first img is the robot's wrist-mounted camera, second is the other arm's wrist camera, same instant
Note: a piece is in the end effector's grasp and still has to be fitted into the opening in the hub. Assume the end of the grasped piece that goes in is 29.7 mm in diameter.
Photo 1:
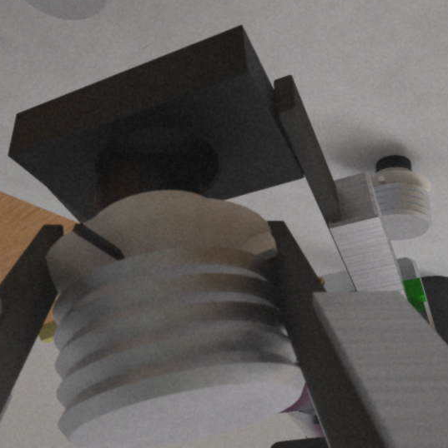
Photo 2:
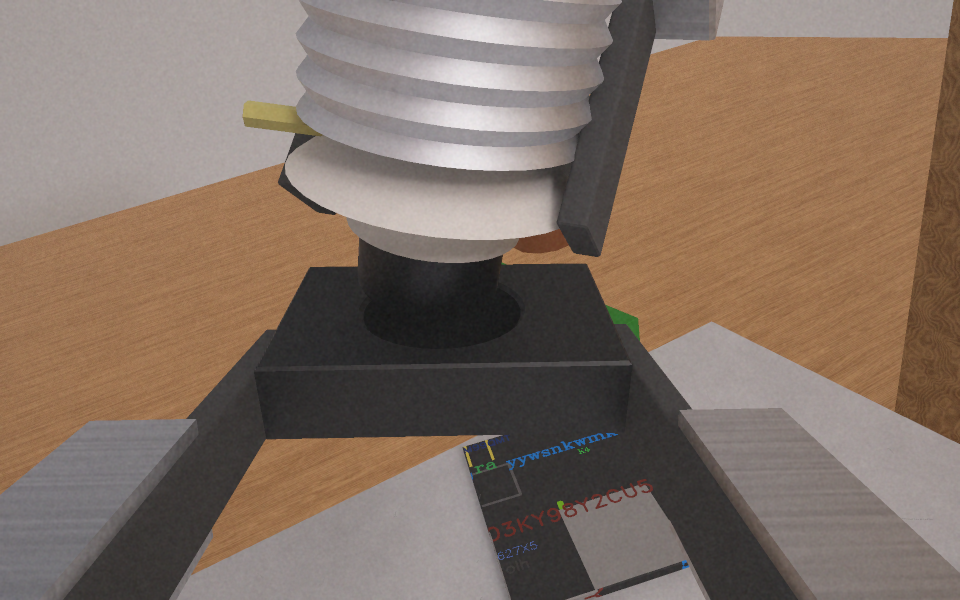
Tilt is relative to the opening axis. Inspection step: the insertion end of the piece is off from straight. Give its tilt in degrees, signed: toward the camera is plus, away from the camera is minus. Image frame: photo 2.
-5°
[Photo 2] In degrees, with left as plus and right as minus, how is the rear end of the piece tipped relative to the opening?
-8°
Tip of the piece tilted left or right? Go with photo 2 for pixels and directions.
Left
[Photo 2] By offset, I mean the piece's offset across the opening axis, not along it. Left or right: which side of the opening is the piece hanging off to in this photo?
left
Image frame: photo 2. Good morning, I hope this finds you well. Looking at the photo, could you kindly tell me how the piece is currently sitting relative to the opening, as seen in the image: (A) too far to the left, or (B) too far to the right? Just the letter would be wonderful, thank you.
A
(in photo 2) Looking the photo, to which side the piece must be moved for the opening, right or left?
Right
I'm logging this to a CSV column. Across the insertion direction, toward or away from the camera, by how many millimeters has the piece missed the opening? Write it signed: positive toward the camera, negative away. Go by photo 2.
-1.2
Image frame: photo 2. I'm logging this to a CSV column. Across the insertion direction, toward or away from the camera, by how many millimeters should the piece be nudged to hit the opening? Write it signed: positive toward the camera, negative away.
1.2
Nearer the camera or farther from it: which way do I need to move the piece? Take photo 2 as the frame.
Nearer the camera.
